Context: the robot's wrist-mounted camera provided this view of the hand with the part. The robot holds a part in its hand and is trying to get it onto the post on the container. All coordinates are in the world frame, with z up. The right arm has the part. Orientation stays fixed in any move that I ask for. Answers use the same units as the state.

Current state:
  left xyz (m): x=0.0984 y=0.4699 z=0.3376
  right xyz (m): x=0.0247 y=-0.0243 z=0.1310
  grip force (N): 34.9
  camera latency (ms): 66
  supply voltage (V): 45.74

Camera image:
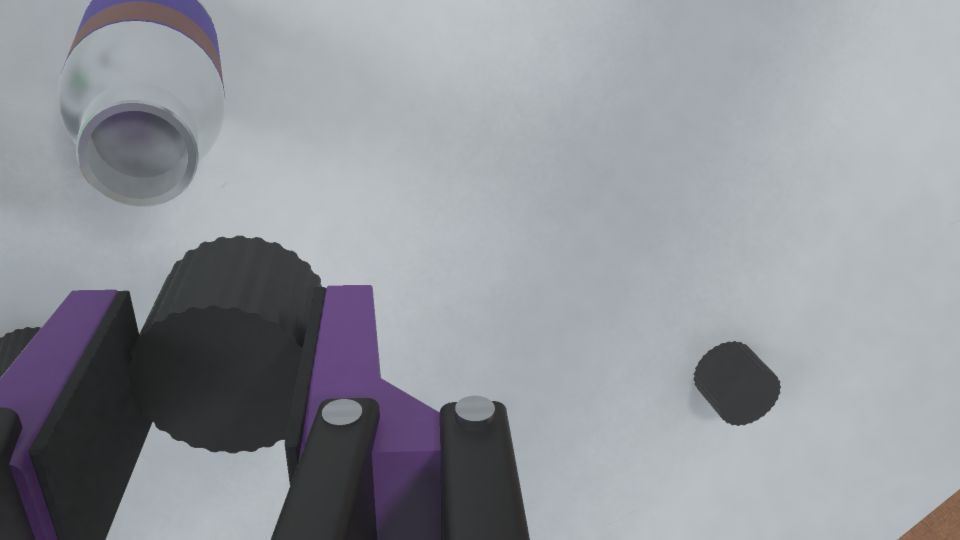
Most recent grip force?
34.9 N
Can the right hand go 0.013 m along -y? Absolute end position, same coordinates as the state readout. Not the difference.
x=0.0247 y=-0.0373 z=0.1310
